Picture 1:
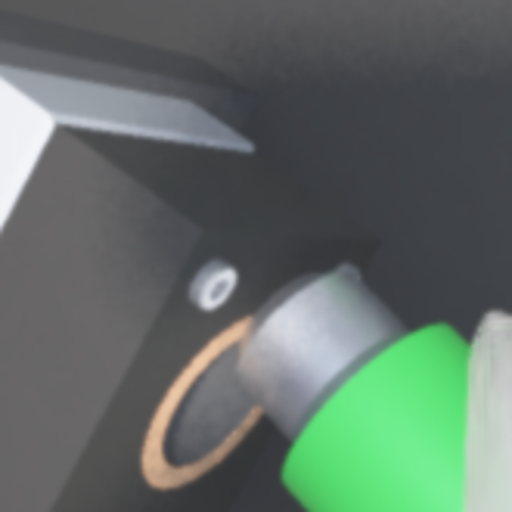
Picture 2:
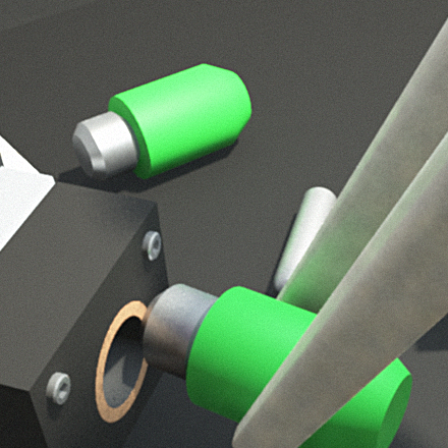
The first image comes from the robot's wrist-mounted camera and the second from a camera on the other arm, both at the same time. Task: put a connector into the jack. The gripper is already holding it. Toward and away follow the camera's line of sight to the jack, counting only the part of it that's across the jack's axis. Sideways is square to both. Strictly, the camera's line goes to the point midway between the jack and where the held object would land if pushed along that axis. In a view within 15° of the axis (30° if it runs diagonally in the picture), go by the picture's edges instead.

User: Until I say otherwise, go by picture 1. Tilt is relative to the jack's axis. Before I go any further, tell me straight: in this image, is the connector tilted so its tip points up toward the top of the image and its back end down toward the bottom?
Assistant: Yes
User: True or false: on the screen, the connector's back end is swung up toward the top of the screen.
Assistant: False
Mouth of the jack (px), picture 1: x=220, y=400
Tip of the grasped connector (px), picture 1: x=283, y=313
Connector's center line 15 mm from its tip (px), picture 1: x=377, y=414
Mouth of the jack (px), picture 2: x=124, y=361
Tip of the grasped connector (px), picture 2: x=157, y=321
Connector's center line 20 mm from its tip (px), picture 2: x=249, y=357
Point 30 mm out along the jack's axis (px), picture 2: x=283, y=400
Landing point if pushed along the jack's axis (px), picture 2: x=151, y=320
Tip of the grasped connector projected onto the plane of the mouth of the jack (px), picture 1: x=274, y=307
